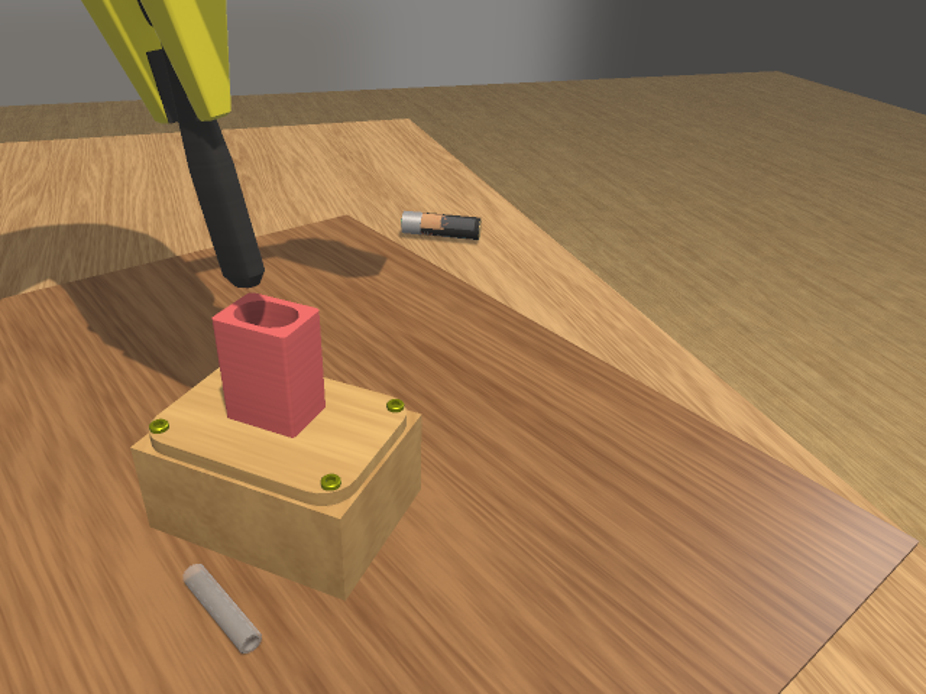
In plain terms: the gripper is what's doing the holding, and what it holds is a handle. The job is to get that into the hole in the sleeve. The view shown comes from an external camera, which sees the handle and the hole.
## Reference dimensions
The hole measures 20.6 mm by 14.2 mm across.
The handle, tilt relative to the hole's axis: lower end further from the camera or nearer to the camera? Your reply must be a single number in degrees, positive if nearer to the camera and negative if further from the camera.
8
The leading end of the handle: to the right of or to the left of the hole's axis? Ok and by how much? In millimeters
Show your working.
Lower end at [247, 284], hole at [266, 313]
Gap along the axis ≈ 8.6 mm
Pushed straight in, it lands at [250, 309]
Its miss has a component of 15.2 px to the left
Scale that way ≈ 3.35 px/mm
Offset = 15.2 / 3.35 = 4.5 mm
=> 4.5 mm left
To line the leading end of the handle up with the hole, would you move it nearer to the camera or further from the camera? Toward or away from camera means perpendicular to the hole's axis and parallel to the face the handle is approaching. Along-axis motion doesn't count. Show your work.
Lower end at [247, 284], hole at [266, 313]
Gap along the axis ≈ 8.6 mm
Pushed straight in, it lands at [250, 309]
Its miss has a component of 6.1 px further from the camera
Scale that way ≈ 1.54 px/mm
Offset = 6.1 / 1.54 = 4.0 mm
=> Nearer
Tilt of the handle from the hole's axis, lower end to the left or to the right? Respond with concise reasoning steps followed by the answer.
Lower end at [247, 284]
30 mm back along its center line: [217, 188]
If it were straight, that would be at [235, 189]
The difference has a component of 18.0 px to the left
At about 3.66 px/mm, that's 18.0 / 3.66 = 4.9 mm
Its tail end leans asin(4.9 / 30) = 9° that way, so its lower end points to the right
=> Right
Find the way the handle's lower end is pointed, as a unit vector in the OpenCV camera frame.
[0.16, 0.88, 0.44]
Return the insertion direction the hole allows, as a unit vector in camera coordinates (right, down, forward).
[-0.04, 0.85, 0.52]
